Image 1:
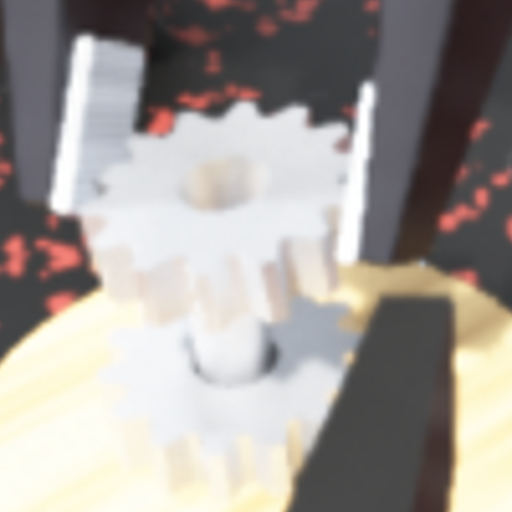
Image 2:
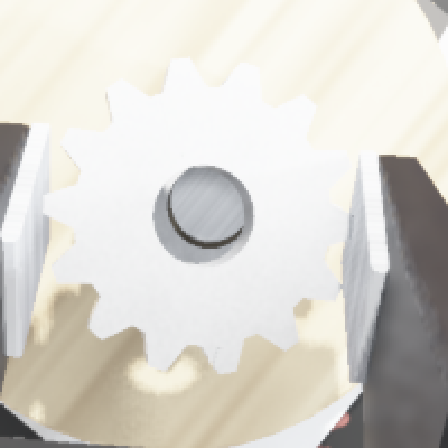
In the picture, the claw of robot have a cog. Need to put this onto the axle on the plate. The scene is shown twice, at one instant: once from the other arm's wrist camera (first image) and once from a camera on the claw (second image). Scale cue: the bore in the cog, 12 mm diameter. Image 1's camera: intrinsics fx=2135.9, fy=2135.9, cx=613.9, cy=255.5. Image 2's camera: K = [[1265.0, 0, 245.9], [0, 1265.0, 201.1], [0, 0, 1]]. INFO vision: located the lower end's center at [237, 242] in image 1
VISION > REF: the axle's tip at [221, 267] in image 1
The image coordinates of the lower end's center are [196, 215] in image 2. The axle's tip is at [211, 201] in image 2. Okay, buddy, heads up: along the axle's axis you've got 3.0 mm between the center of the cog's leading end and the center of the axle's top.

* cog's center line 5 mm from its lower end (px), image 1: [230, 212]
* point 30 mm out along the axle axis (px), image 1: [194, 85]
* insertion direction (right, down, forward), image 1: [-0.01, 0.75, 0.66]
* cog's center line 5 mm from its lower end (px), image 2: [200, 215]
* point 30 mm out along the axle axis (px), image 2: [214, 189]
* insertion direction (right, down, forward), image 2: [-0.04, 0.04, 1.00]
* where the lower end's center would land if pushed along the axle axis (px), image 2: [196, 216]
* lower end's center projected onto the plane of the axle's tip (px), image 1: [239, 259]
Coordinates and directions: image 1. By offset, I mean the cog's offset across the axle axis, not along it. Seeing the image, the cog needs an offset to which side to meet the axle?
The left
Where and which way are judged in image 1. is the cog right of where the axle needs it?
yes
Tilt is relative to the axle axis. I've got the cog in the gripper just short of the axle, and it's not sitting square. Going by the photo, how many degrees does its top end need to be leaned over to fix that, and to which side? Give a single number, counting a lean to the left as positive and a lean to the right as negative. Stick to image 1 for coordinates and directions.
-4°
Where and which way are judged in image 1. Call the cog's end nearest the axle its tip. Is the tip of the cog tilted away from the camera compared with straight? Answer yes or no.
no
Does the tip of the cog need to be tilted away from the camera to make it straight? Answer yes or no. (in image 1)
yes
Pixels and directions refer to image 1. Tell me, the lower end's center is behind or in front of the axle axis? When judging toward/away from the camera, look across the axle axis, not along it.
behind
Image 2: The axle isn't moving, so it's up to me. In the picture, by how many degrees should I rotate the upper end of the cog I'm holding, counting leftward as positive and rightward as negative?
5°
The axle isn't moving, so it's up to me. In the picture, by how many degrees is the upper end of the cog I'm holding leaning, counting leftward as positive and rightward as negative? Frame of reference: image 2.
-5°
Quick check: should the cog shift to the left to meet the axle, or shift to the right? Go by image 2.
It should shift to the right.
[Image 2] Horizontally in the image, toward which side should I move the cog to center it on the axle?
The right.
